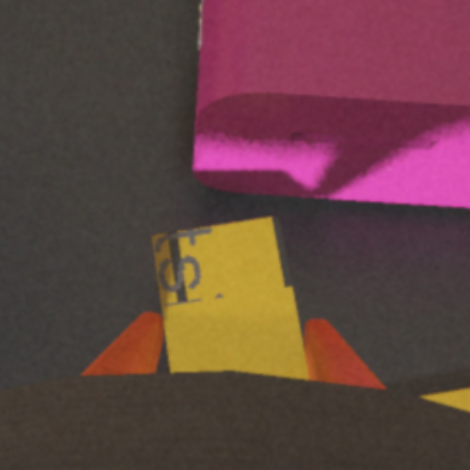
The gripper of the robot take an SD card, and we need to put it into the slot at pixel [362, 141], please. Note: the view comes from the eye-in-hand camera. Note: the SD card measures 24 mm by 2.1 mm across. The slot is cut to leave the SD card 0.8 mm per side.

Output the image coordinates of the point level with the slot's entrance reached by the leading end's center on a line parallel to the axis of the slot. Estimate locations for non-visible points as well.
[218, 158]

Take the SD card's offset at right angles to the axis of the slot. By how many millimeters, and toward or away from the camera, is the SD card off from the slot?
8.3 mm away from the camera.

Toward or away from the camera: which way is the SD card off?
Away from the camera

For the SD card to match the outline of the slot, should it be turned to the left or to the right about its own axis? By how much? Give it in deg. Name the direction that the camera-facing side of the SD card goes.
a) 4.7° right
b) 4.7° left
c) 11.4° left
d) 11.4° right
a

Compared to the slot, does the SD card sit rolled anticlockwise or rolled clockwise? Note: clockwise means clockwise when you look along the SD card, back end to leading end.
anticlockwise

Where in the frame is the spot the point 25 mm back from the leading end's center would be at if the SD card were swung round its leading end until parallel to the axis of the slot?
[208, 359]

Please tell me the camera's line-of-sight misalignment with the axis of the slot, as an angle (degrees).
66.1°

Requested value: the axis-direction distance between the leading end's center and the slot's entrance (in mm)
13.8 mm

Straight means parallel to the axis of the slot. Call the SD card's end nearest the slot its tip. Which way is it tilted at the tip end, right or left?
left

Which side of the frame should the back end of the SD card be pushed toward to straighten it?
Left

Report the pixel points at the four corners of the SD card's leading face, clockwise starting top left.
[151, 234], [278, 215], [277, 218], [152, 238]

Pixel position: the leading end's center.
[215, 226]

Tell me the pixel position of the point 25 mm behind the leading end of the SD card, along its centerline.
[236, 358]

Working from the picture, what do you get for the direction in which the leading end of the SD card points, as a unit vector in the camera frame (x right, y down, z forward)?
[-0.15, -0.96, 0.25]
